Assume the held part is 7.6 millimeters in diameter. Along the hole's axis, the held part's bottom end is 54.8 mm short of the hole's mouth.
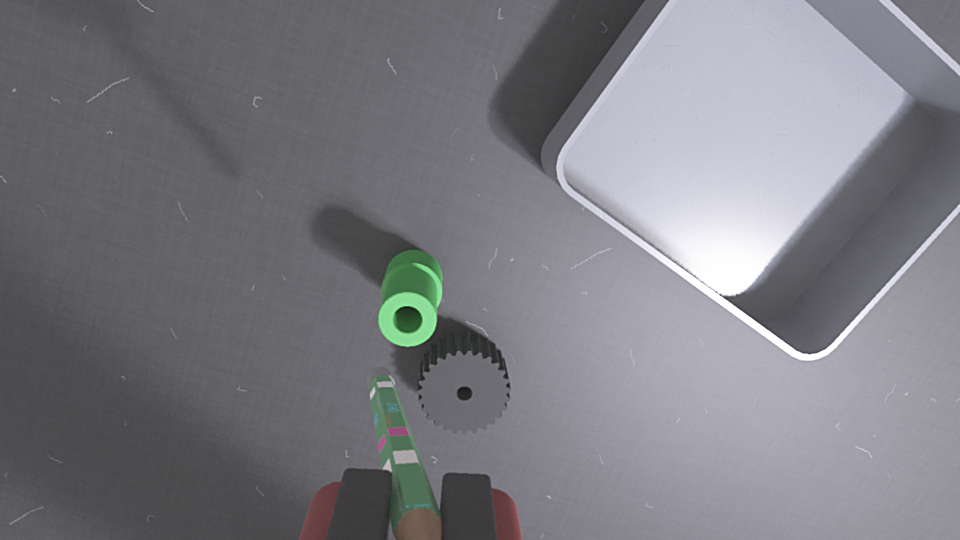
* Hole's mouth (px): (407, 319)
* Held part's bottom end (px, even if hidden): (379, 378)
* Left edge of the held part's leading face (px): (370, 377)
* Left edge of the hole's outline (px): (392, 317)
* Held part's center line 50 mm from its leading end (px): (391, 425)
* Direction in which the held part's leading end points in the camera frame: [-0.22, -0.04, 0.98]
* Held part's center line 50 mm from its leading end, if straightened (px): (357, 479)
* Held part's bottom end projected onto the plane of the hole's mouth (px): (394, 314)
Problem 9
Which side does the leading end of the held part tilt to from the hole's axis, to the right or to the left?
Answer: Left
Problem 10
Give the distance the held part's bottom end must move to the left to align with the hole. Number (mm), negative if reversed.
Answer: -5.4
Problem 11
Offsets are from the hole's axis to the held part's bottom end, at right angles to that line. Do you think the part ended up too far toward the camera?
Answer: Yes
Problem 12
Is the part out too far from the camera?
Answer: No
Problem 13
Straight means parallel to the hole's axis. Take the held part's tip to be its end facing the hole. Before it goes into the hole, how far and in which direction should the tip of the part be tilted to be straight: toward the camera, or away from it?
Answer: 16° toward the camera
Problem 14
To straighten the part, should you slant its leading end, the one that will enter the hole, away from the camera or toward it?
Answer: toward
